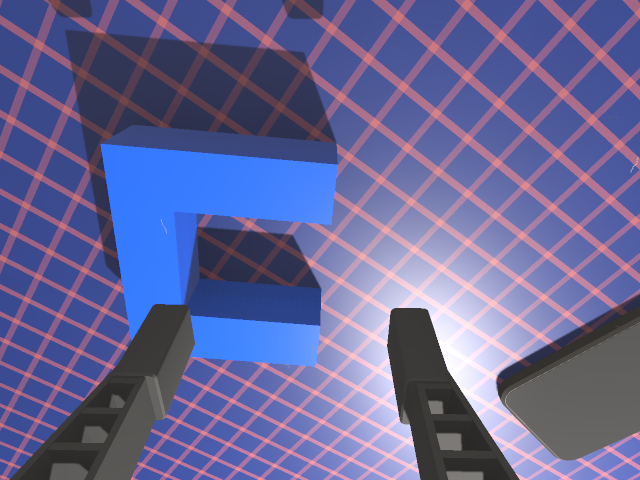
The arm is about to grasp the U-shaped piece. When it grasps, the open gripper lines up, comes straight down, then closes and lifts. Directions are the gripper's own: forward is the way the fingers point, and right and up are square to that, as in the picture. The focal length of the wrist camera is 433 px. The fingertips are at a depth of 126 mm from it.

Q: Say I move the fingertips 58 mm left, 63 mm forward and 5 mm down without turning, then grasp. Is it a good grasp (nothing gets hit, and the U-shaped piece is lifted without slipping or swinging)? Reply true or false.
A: true

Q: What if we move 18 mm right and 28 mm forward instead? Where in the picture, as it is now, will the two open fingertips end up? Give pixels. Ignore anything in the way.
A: [266, 274] and [431, 277]

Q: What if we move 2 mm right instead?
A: [199, 325] and [395, 328]

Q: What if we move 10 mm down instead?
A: [197, 352] and [385, 355]

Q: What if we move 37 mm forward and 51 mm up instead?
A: [204, 120] and [386, 122]
